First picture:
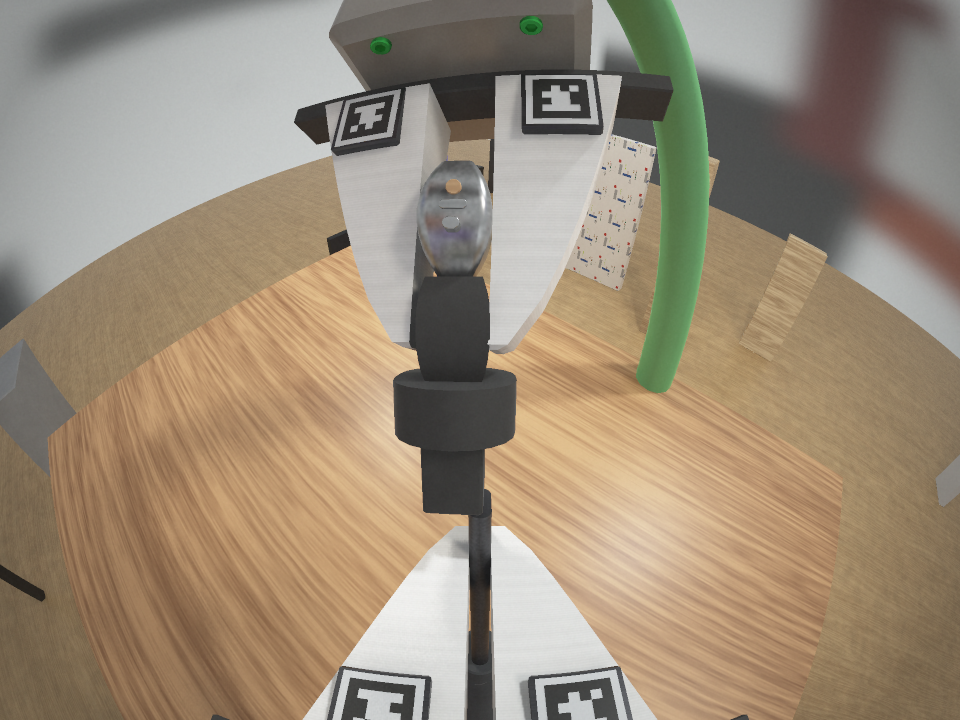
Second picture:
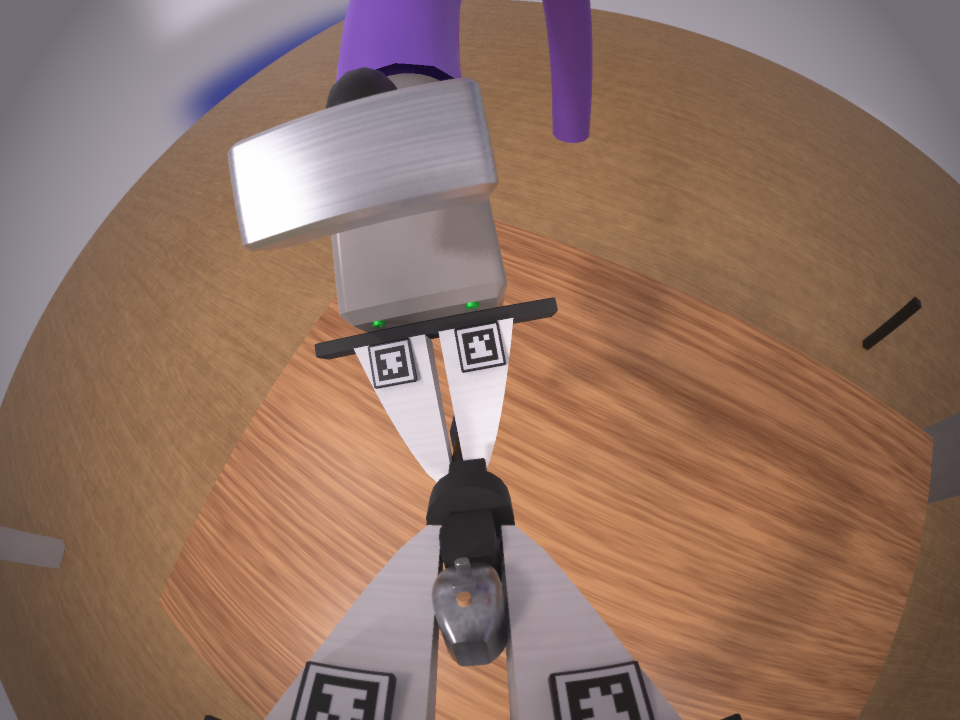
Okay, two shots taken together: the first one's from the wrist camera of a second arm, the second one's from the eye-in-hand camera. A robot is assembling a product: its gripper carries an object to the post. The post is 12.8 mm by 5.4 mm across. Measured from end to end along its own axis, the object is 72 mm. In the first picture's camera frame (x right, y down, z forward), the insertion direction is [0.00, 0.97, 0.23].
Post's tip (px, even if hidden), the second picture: (457, 487)
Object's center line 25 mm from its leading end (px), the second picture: (471, 525)
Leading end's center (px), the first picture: (456, 493)
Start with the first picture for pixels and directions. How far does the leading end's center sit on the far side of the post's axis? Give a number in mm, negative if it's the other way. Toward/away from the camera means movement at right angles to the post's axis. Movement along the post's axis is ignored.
-1.6
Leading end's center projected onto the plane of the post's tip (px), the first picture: (457, 506)
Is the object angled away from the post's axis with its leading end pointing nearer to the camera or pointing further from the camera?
Nearer
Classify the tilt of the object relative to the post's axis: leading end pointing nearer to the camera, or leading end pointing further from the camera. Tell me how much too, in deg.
6° nearer
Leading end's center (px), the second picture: (471, 484)
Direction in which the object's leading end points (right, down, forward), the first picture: [-0.01, 0.99, 0.13]
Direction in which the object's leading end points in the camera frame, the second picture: [-0.02, -0.19, 0.98]
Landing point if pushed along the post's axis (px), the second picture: (471, 480)
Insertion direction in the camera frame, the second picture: [-0.01, -0.08, 1.00]
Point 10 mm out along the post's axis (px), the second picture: (456, 499)
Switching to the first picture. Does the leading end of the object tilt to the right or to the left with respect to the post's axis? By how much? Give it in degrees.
1° left
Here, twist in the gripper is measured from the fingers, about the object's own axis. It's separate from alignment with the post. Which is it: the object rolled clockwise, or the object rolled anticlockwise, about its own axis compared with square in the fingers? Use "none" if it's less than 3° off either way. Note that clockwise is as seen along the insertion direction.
Anticlockwise
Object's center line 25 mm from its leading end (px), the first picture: (456, 387)
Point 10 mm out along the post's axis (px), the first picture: (480, 466)
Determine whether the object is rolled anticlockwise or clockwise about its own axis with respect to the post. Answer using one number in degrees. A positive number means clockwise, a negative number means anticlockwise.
2
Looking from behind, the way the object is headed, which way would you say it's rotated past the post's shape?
Clockwise.
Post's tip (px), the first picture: (480, 502)
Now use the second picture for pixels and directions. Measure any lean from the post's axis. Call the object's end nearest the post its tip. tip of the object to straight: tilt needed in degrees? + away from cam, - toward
+6°
